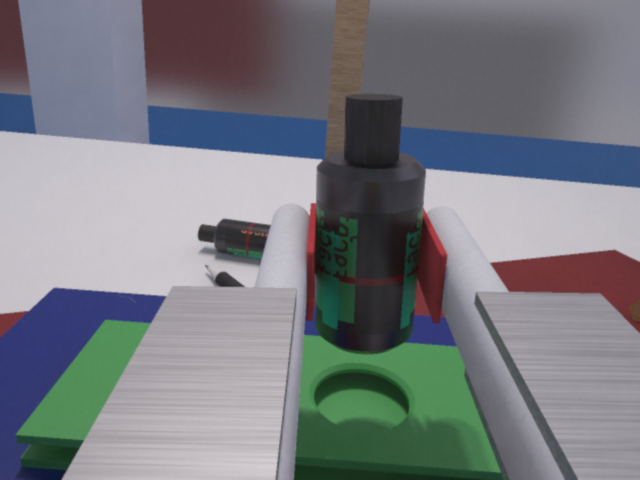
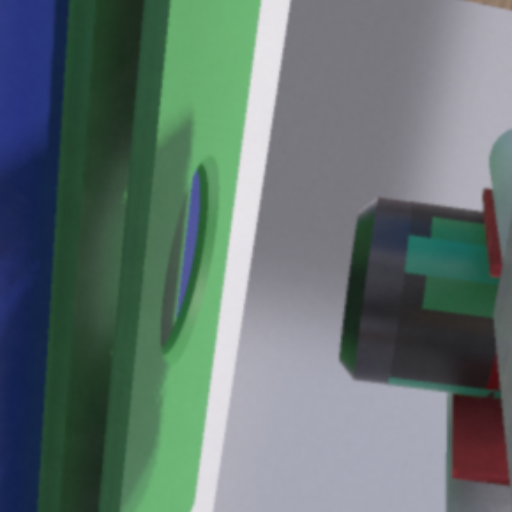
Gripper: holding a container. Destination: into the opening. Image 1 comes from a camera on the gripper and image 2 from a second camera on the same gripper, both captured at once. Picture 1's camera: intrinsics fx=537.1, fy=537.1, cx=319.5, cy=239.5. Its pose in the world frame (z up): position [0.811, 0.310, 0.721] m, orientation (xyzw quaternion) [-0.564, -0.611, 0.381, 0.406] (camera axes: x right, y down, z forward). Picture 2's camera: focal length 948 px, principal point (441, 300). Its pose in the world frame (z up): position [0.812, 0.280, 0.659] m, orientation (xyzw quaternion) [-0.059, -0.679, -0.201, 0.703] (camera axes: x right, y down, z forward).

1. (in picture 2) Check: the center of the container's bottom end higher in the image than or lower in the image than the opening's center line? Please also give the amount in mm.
higher, 0.6 mm

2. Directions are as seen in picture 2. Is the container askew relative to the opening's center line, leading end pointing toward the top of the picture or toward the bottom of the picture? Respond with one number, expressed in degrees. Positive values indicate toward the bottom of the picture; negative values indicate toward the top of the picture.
3

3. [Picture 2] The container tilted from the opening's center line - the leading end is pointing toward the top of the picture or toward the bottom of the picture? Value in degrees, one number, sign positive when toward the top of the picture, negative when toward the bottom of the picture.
-3

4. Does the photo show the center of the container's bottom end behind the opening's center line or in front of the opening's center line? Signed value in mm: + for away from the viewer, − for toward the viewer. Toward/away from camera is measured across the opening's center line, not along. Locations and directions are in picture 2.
-3.1
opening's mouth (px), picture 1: (362, 394)
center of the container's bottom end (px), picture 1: (363, 332)
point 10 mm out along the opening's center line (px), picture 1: (366, 360)
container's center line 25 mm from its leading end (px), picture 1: (368, 228)
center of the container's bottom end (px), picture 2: (349, 286)
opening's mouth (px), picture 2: (192, 261)
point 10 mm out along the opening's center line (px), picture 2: (274, 277)
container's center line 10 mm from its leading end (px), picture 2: (432, 297)
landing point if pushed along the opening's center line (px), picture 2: (188, 255)
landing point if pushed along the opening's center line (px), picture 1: (355, 400)
